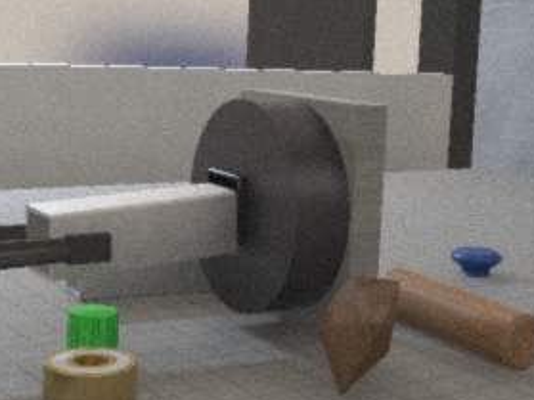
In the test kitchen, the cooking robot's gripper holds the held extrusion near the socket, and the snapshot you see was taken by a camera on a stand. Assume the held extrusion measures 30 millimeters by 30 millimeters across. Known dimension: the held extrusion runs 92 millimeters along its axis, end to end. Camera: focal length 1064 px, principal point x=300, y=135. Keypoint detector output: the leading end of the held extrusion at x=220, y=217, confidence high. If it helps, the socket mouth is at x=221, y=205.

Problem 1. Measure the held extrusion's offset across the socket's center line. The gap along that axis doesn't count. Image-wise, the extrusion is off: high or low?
Low
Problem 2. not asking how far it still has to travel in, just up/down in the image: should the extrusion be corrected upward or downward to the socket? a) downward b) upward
b
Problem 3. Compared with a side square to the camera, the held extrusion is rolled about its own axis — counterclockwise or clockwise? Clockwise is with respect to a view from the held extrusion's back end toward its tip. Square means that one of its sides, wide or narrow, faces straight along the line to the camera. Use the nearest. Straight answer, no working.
clockwise
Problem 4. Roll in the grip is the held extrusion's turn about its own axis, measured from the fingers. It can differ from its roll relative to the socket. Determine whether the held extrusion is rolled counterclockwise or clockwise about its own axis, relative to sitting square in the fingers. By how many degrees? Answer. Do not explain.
0°
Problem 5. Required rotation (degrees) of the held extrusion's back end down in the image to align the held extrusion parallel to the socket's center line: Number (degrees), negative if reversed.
-4
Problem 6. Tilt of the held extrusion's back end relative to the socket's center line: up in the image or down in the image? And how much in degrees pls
down, 4°
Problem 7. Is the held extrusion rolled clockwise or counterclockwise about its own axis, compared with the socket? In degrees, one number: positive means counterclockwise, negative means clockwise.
0
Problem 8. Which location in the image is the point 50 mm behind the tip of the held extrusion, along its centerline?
x=126, y=230
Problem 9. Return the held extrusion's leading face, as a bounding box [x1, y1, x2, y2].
[205, 182, 237, 253]
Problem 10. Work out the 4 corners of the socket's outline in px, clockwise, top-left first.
x=208, y=171, x=237, y=179, x=235, y=242, x=205, y=230
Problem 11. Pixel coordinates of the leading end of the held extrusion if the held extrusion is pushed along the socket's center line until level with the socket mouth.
x=223, y=217
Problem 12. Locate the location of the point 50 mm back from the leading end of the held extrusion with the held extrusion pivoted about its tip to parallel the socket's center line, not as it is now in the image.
x=125, y=222
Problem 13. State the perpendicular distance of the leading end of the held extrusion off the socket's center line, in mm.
6 mm
